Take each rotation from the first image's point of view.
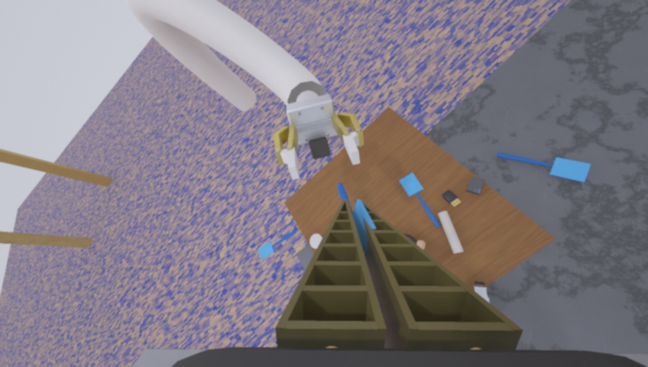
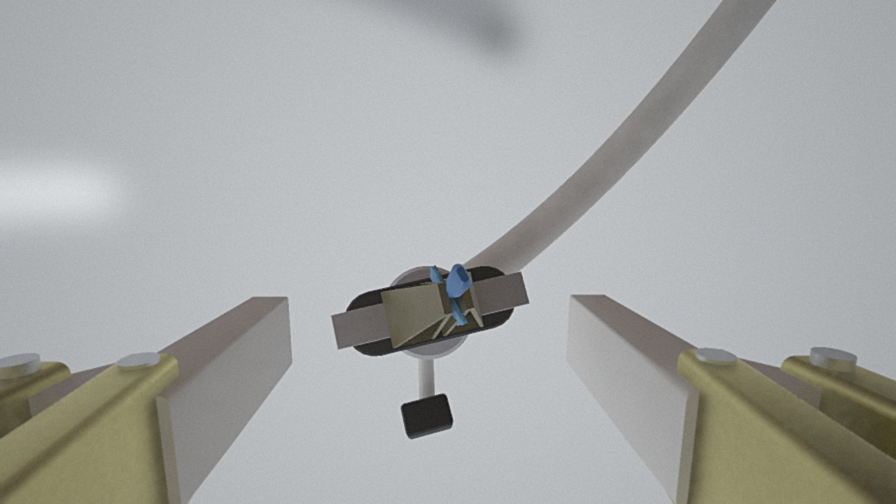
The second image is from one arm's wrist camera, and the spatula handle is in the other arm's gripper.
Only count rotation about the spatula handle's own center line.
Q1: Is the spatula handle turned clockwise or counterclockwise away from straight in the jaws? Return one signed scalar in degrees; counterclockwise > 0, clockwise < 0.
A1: -16
